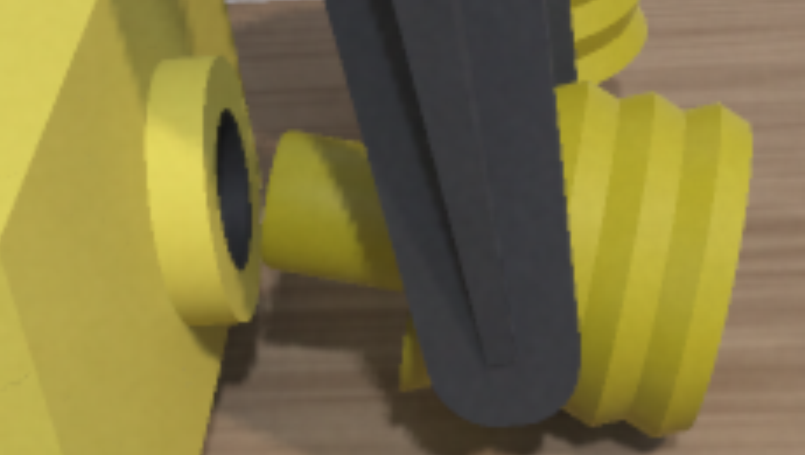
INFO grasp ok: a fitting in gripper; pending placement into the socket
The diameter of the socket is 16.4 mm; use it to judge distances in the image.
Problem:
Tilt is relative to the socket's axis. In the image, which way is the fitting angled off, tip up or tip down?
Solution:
Tip up

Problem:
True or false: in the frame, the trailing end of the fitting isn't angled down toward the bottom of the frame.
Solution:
False

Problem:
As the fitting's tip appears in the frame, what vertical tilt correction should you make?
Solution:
Tip tilted down

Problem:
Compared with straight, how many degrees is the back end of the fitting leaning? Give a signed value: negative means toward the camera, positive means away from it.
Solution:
+3°

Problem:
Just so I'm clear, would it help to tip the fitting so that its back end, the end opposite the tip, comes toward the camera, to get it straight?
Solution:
Yes

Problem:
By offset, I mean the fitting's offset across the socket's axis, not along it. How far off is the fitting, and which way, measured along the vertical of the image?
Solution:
1 mm toward the bottom

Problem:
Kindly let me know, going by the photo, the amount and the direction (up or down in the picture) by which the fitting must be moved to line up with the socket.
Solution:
Up, 1 mm

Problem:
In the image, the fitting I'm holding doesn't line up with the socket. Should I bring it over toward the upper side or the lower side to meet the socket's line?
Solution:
upper
